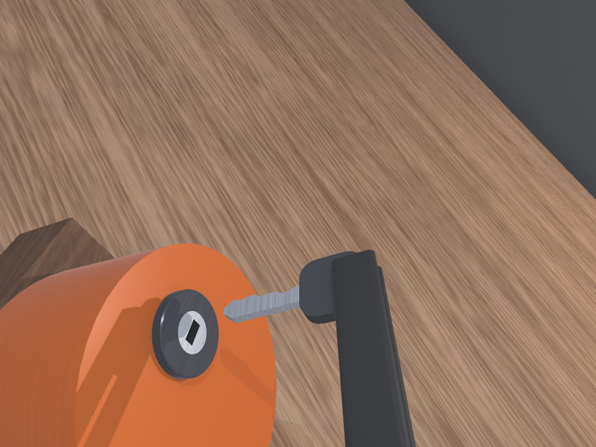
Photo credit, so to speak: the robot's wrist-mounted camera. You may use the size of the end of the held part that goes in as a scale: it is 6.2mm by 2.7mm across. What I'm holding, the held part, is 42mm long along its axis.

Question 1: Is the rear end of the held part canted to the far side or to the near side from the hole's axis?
far side
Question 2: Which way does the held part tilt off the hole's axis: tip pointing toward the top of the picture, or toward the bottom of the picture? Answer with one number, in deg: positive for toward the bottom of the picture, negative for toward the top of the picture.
+5.6
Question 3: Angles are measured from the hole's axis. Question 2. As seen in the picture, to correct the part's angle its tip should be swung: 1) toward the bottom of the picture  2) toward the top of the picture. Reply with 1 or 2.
2
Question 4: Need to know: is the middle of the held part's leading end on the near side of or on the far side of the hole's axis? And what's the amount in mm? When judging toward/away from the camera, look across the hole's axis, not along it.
3 mm to the far side
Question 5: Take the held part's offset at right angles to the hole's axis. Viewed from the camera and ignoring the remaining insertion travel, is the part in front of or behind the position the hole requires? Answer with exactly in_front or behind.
behind
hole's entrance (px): (192, 332)
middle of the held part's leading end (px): (225, 313)
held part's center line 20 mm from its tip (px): (289, 297)
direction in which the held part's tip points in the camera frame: [-0.92, 0.28, 0.27]
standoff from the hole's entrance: 10 mm
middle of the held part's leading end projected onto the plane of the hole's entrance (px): (198, 317)
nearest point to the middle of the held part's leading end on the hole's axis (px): (220, 328)
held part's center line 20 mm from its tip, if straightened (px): (286, 304)
